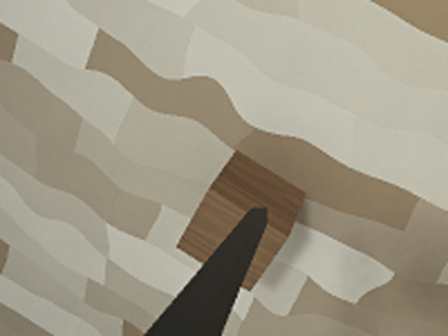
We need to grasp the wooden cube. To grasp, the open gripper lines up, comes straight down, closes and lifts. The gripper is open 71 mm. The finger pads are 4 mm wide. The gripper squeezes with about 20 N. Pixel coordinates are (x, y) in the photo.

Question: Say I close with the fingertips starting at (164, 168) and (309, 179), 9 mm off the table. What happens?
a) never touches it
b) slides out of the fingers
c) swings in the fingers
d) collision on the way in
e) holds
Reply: b
